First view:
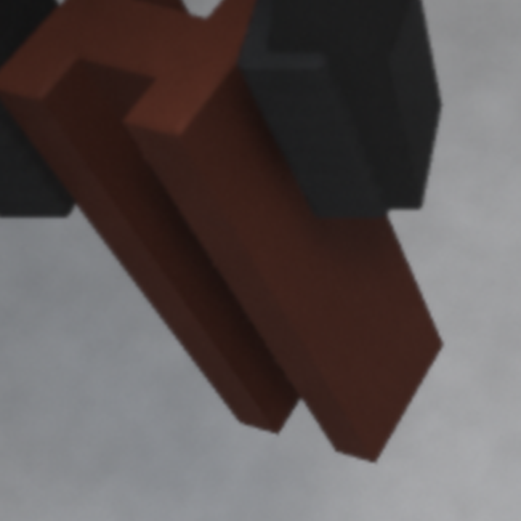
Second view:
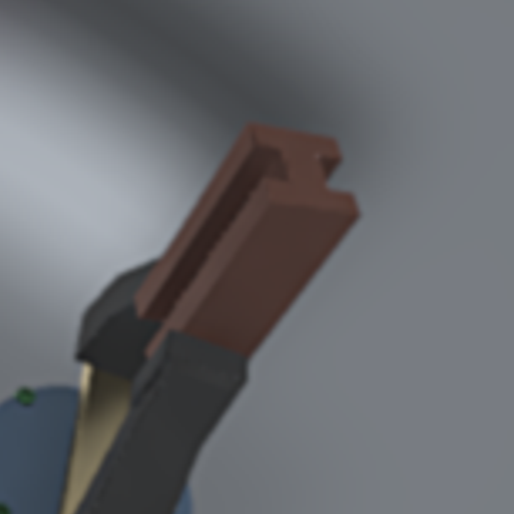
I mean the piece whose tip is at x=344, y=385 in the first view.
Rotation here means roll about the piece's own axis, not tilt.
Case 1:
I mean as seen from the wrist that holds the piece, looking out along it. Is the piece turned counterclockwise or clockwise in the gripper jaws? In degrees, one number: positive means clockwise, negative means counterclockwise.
18

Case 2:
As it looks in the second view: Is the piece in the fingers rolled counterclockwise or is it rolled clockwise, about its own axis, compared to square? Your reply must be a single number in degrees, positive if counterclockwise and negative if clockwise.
18

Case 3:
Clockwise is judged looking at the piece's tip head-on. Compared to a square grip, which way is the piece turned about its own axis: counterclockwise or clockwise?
counterclockwise

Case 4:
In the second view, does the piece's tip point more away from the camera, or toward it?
toward
